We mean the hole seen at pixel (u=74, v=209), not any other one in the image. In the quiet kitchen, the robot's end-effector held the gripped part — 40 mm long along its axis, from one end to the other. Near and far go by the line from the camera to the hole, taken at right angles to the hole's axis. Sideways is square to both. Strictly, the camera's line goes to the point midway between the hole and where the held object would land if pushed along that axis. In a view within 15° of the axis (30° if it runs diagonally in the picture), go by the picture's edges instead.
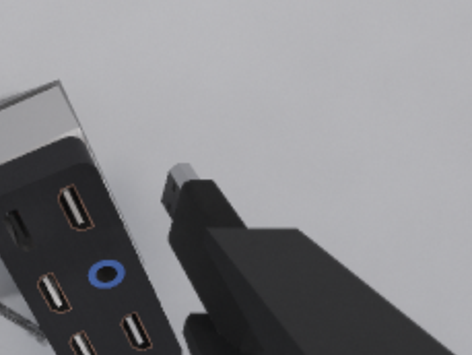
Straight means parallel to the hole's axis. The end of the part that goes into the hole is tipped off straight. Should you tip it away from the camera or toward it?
away
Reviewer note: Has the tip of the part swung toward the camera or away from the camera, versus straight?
The tip has swung 6° toward the camera.
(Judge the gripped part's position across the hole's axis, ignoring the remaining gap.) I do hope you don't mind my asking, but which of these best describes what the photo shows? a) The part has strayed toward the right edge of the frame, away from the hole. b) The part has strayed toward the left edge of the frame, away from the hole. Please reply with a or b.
a
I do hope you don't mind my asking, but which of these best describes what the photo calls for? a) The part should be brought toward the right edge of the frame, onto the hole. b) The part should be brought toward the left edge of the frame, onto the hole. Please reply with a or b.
b
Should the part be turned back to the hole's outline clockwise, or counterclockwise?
counterclockwise
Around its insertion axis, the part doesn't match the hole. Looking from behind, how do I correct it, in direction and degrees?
Counter-clockwise by 27°
